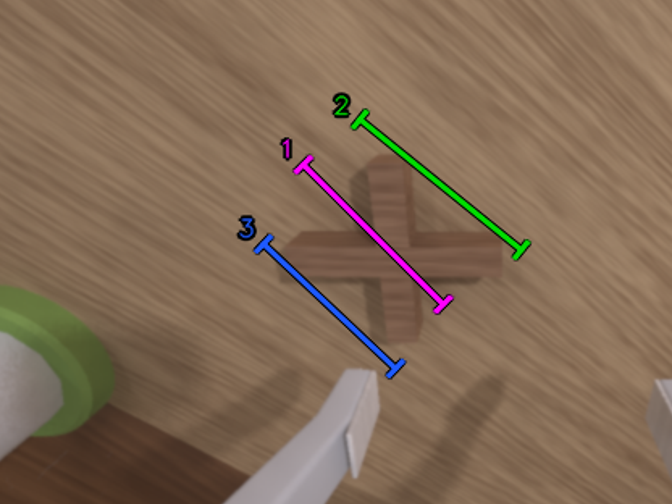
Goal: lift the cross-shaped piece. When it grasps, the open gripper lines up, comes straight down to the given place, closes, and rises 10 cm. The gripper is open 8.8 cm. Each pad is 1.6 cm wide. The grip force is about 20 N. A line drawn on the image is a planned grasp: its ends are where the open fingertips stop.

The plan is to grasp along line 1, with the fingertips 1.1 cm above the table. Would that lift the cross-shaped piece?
Yes
